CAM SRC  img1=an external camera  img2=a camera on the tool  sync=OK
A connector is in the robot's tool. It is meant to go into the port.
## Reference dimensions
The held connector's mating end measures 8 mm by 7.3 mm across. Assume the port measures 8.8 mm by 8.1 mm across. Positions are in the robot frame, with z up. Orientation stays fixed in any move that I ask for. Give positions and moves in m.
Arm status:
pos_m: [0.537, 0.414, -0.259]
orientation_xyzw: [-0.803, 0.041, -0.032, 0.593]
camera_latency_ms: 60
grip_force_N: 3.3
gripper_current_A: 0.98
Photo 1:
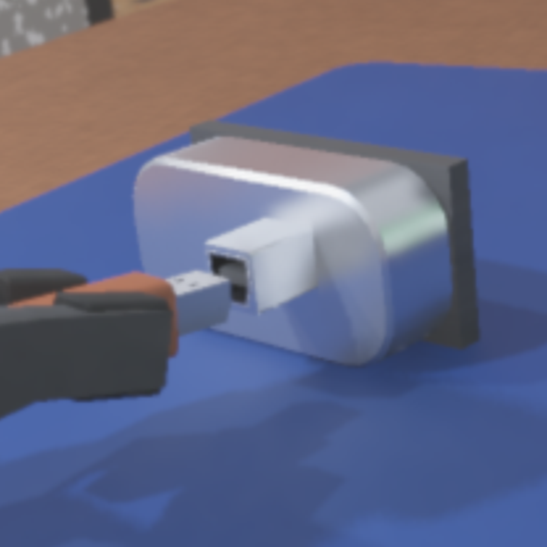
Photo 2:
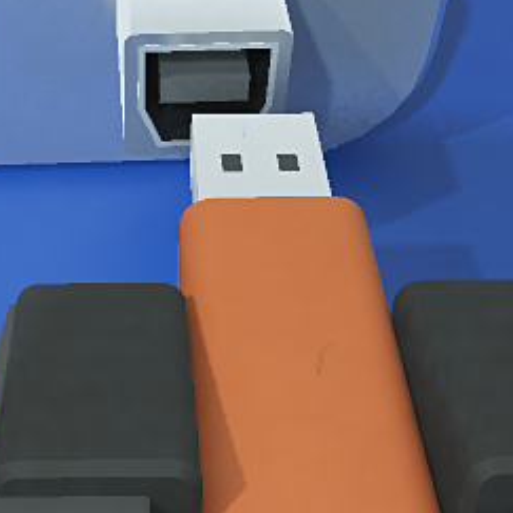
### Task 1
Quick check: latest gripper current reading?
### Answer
0.98 A
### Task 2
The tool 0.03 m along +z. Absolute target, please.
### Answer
[0.537, 0.414, -0.229]
